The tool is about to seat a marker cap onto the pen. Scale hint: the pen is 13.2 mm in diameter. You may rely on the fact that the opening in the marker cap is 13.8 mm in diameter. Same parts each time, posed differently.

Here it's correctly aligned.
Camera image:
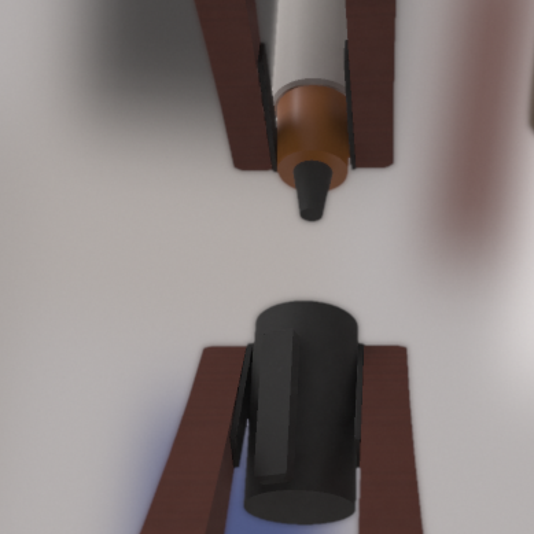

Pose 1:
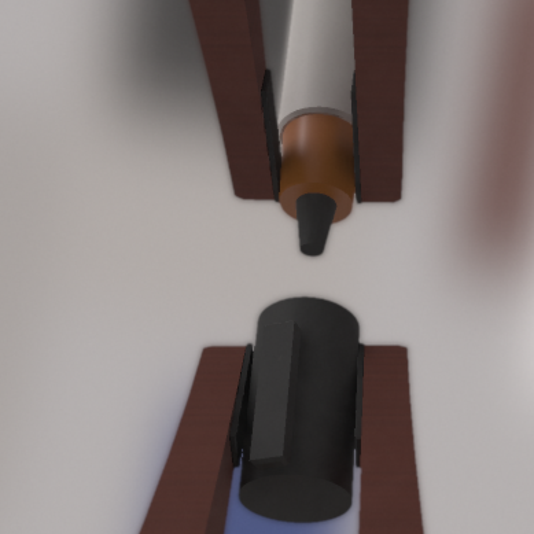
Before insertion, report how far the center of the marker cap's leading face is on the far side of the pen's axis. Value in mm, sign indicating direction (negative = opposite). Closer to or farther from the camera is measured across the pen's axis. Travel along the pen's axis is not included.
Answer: 4
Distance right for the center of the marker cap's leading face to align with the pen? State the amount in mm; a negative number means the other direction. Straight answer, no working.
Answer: -1
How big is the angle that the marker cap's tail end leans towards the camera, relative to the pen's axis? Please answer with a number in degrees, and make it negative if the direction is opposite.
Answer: 6
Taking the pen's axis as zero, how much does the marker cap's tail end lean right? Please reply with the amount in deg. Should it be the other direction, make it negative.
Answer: 1
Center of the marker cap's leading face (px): [308, 325]
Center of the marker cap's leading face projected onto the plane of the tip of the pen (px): [314, 263]

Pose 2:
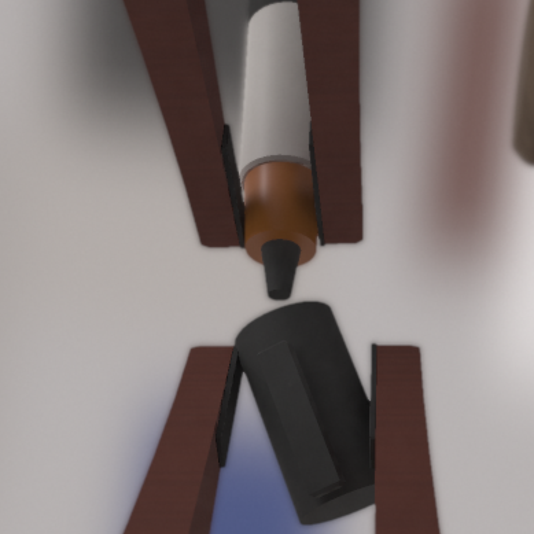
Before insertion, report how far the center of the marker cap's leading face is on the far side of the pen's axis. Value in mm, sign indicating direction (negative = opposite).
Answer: -5
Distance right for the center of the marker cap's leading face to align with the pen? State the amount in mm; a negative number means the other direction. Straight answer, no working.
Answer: -1
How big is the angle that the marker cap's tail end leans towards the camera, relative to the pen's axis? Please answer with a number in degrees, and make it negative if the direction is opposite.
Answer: -5
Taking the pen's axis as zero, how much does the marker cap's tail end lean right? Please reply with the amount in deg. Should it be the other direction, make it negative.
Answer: 21
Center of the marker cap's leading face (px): [282, 326]
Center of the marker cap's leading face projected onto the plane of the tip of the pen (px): [284, 281]

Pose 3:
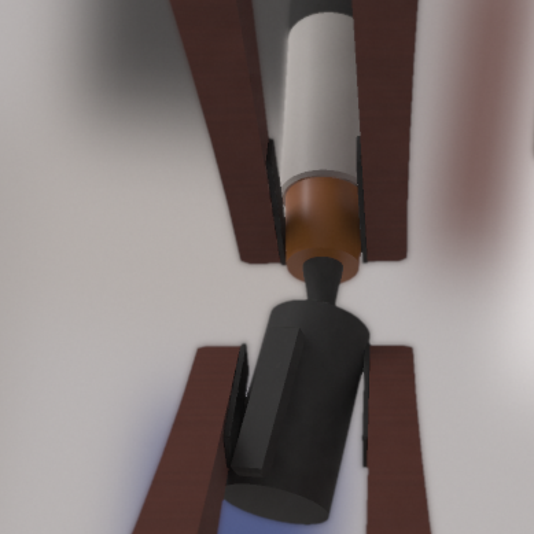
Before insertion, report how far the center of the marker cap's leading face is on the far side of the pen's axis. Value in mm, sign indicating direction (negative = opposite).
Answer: -2
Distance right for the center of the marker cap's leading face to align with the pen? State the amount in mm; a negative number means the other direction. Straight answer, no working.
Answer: 0
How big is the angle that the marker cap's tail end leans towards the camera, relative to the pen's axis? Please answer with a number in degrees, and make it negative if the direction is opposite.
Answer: -1
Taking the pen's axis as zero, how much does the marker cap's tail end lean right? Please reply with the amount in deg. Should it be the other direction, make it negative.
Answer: -11
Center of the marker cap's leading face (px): [320, 325]
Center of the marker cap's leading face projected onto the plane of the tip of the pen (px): [320, 309]

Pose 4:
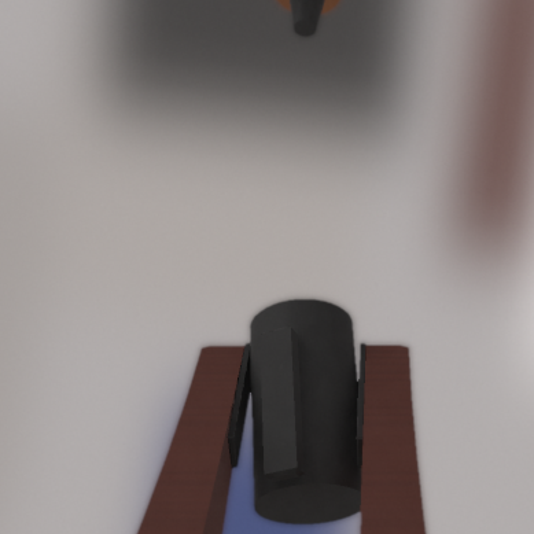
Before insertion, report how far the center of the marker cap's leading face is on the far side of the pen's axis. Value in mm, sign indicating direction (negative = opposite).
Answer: 11
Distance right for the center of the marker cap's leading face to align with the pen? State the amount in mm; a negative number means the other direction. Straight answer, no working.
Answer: -2
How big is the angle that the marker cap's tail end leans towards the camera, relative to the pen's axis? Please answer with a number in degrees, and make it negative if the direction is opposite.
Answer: 3
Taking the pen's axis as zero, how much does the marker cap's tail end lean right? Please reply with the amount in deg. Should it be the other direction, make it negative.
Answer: 5
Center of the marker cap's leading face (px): [301, 324]
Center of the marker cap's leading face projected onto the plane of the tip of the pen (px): [316, 75]

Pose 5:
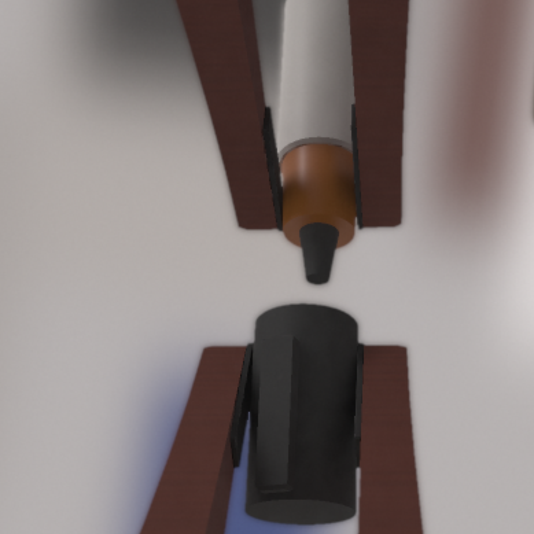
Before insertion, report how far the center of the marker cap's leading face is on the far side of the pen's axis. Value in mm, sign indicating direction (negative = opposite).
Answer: -3
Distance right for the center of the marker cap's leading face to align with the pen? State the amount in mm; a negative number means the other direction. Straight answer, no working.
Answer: 1
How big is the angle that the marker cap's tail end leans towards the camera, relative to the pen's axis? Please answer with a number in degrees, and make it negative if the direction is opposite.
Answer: -2
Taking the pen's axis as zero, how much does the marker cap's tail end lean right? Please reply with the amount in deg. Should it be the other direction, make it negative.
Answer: 0
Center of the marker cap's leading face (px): [306, 324]
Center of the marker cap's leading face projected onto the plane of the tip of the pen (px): [308, 270]

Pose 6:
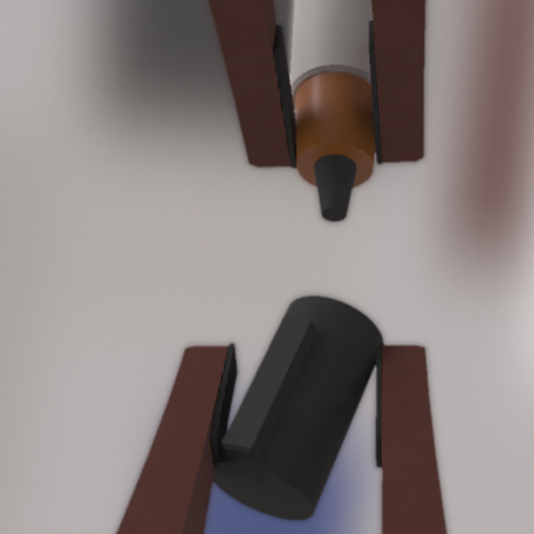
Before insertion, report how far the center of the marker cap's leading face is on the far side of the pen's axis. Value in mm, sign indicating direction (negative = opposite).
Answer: 13
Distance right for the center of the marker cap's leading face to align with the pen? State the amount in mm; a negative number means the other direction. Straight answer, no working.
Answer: -1
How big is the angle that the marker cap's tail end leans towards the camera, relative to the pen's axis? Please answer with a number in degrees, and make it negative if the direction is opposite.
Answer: 4
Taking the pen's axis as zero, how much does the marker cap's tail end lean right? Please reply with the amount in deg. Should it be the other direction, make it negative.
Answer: -20
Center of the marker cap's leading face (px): [336, 326]
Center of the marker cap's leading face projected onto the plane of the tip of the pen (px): [337, 259]
